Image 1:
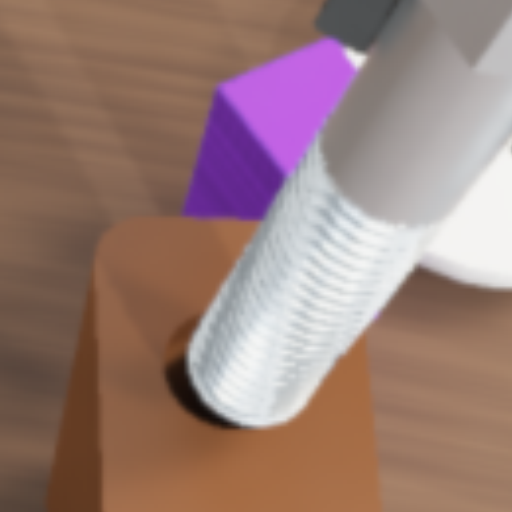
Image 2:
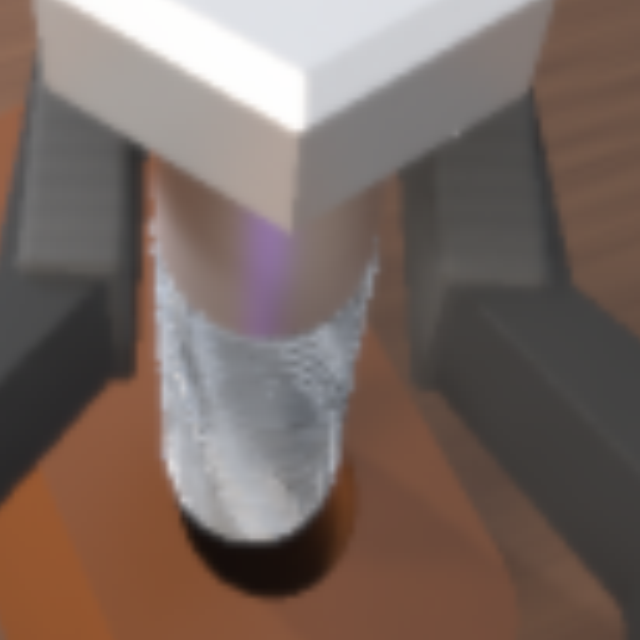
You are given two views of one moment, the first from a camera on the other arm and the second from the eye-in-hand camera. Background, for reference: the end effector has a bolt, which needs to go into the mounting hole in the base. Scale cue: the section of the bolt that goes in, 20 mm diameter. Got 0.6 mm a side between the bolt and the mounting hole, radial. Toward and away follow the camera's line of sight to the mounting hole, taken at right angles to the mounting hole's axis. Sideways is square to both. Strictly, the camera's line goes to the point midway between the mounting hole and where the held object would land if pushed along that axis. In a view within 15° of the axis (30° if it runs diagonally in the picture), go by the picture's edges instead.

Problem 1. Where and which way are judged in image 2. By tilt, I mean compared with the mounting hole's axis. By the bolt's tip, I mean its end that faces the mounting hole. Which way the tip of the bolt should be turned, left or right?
It should be turned to the left.

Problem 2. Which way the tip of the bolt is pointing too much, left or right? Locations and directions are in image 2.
It points too much to the right.

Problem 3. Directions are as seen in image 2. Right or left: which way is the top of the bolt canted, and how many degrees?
Left, 6 degrees

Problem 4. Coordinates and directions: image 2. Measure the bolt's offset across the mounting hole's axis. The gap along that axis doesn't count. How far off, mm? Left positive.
3.9 mm

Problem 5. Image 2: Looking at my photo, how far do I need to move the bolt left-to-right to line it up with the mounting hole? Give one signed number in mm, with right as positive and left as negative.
+3.9 mm
